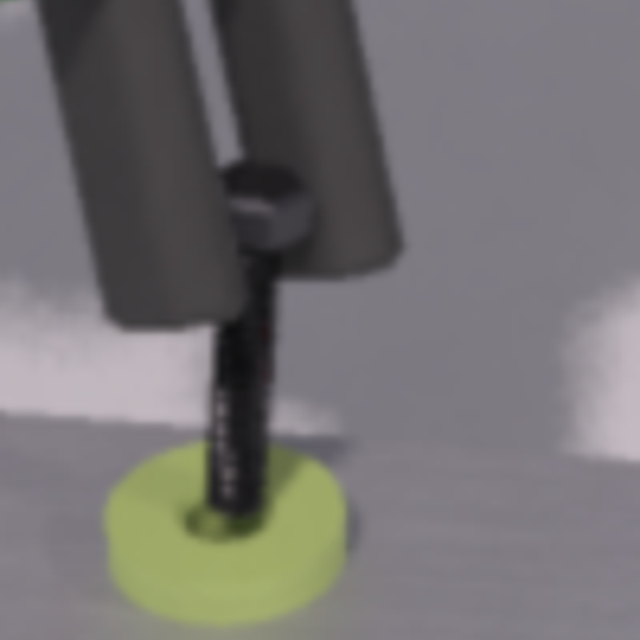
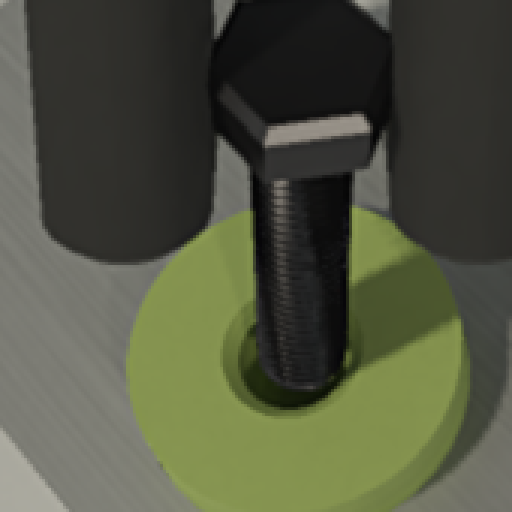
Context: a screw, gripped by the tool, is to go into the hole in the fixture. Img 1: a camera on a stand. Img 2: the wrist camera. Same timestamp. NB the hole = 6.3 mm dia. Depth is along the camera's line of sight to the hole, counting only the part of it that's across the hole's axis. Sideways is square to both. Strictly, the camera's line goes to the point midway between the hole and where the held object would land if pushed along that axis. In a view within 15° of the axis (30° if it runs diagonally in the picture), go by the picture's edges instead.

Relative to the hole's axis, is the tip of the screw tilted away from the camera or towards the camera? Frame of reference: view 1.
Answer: towards
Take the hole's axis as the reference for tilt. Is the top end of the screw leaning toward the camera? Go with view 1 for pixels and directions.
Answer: No
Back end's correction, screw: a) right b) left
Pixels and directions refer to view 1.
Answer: b
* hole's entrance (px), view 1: (225, 511)
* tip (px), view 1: (233, 504)
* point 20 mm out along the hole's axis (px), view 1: (209, 299)
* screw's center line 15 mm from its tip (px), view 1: (245, 330)
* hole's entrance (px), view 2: (292, 349)
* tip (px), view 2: (301, 350)
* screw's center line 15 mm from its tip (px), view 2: (302, 206)
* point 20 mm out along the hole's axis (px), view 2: (212, 170)
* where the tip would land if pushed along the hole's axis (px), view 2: (303, 354)
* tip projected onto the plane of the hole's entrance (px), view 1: (234, 510)
